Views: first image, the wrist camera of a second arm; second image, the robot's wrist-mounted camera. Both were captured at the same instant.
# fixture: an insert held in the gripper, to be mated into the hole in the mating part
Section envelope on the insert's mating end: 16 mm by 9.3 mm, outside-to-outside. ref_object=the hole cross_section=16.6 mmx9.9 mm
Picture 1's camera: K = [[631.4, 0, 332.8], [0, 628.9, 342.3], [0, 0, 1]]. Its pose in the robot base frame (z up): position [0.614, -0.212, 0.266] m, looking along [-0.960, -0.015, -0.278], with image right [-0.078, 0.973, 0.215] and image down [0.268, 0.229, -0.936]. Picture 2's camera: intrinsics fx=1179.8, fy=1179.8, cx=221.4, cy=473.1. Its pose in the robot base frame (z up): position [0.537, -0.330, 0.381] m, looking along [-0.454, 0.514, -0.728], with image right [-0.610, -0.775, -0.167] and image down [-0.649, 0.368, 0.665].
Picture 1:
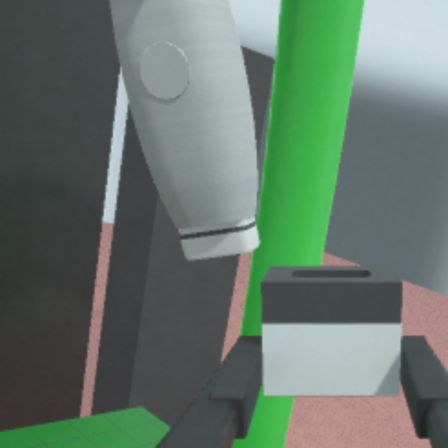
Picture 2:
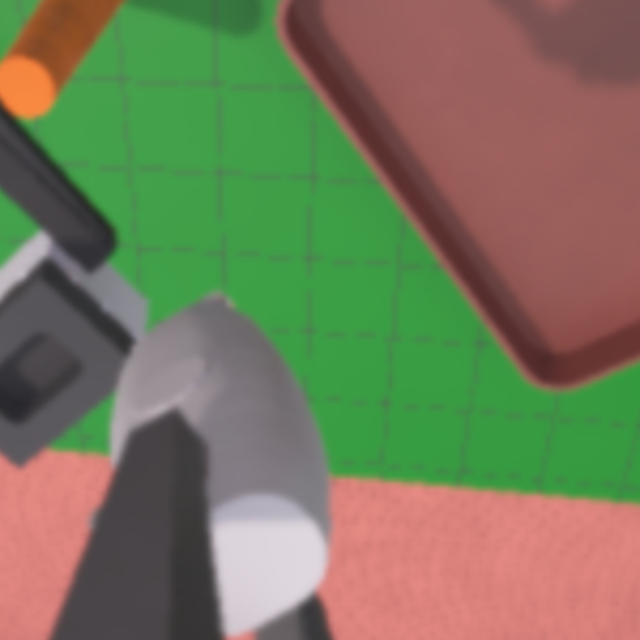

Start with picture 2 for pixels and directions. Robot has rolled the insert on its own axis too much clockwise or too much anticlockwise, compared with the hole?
clockwise
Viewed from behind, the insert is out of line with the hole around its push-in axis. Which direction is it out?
Clockwise
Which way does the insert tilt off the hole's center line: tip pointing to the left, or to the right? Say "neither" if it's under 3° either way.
Left
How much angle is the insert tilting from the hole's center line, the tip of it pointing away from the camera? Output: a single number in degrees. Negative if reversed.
9
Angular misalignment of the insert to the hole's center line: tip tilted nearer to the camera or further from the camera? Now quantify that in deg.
Further, 9°
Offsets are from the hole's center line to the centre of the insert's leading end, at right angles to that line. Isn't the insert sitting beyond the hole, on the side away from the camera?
No
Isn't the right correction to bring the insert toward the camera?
No
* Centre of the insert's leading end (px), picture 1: (223, 253)
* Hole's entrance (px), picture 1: (331, 273)
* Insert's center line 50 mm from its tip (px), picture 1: (171, 13)
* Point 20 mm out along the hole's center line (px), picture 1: (331, 176)
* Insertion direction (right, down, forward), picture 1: [0.00, 0.96, 0.27]
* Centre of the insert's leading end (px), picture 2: (191, 338)
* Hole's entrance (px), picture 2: (29, 379)
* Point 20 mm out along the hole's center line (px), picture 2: (11, 450)
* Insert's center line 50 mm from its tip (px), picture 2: (224, 495)
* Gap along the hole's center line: 3 mm
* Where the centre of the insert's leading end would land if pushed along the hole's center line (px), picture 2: (191, 329)
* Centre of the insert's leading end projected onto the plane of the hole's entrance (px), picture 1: (223, 265)
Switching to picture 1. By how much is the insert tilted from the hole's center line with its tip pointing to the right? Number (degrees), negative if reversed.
9
